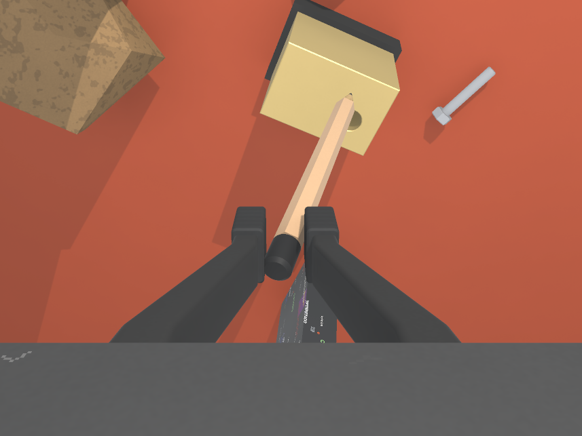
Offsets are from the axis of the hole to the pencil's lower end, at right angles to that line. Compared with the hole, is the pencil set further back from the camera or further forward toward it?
Further forward

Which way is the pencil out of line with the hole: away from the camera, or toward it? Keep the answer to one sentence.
It is out of line toward the camera.

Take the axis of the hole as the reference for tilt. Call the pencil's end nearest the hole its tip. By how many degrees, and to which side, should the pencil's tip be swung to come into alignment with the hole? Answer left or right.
9 degrees, left

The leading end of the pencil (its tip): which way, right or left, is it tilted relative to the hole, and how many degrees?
Right, 9°

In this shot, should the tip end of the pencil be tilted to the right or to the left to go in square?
It should be tilted to the left.
